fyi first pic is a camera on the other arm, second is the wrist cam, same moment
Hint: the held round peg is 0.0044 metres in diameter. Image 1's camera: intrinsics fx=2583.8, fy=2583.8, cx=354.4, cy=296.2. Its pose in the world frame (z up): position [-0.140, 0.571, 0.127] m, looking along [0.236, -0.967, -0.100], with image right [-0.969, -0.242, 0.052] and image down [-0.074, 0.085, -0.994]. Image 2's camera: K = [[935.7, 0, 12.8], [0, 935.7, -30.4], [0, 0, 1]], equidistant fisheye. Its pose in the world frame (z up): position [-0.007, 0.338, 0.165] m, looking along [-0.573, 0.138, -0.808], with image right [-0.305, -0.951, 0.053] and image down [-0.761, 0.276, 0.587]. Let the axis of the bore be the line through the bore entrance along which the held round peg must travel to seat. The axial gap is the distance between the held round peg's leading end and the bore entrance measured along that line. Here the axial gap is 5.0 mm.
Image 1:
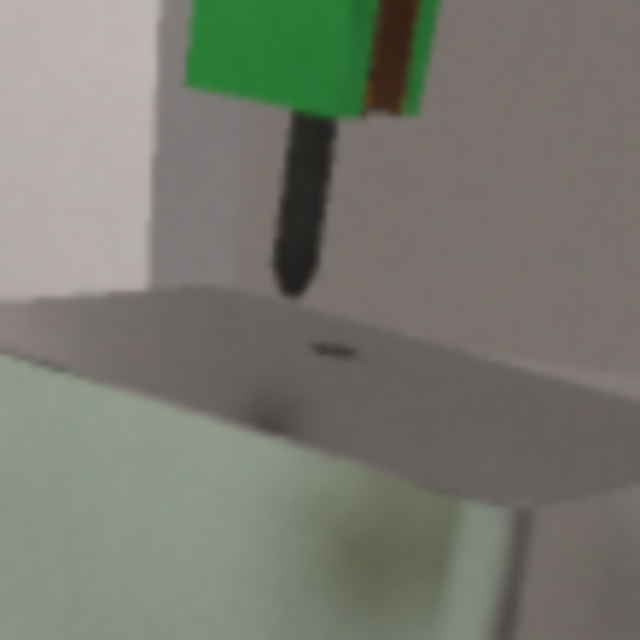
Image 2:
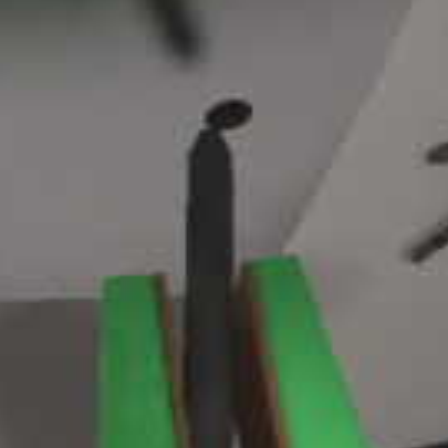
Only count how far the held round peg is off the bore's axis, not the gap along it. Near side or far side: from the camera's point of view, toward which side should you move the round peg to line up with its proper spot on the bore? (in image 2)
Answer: Far side
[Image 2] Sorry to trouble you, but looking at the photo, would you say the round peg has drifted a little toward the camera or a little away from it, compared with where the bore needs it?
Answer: toward
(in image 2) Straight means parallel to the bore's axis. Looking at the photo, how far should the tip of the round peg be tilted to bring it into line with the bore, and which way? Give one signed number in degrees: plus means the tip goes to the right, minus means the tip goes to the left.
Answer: -10°
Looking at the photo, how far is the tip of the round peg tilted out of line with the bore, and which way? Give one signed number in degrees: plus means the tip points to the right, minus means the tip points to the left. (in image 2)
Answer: 10°
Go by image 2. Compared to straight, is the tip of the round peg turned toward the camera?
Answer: Yes
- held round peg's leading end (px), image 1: (291, 294)
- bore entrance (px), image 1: (335, 351)
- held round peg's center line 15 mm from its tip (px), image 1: (311, 143)
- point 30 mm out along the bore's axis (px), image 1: (384, 39)
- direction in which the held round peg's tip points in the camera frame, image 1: [-0.13, 0.93, 0.34]
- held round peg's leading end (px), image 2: (209, 133)
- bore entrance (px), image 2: (228, 115)
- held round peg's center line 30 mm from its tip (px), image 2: (206, 432)
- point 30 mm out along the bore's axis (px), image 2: (288, 379)
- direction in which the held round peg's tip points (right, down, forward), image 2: [0.11, -0.73, 0.67]
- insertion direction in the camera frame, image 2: [-0.05, -0.68, 0.73]
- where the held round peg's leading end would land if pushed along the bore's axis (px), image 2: (200, 95)
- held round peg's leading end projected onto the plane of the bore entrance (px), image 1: (283, 345)
